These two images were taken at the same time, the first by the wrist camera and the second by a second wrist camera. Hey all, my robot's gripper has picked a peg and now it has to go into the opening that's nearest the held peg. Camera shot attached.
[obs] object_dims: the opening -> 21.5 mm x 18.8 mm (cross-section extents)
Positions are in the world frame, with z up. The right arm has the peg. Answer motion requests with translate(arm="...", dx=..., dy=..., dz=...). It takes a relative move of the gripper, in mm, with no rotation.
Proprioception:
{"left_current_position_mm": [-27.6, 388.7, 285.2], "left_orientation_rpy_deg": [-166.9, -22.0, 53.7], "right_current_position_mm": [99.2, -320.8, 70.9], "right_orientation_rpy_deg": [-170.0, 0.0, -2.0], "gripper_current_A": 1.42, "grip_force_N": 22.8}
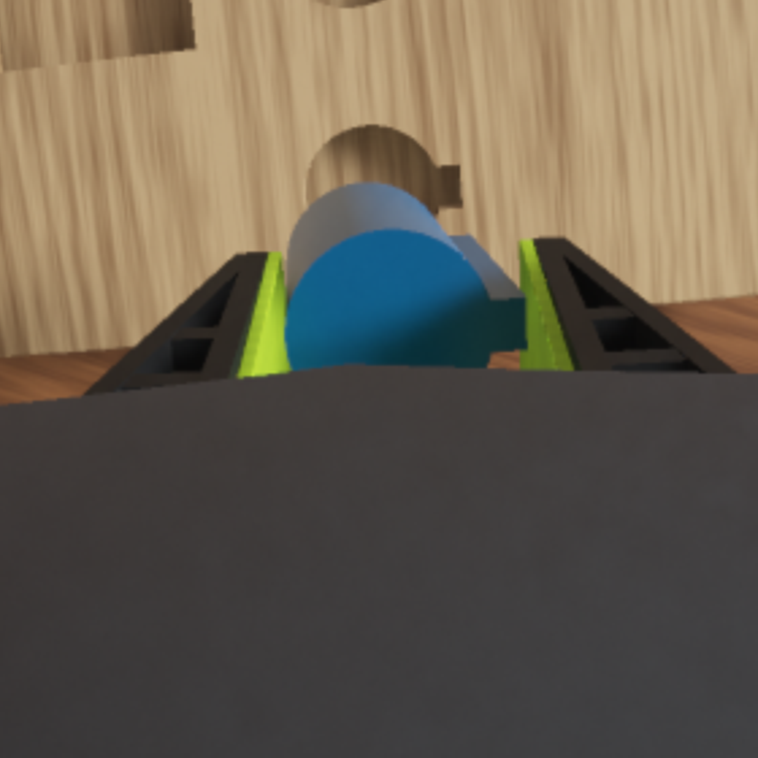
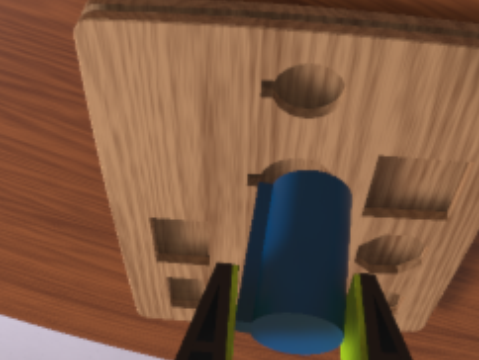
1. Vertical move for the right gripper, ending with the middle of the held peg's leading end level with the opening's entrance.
translate(arm="right", dx=0.0, dy=0.0, dz=-35.5)

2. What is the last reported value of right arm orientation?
[-170.0, 0.0, -2.0]
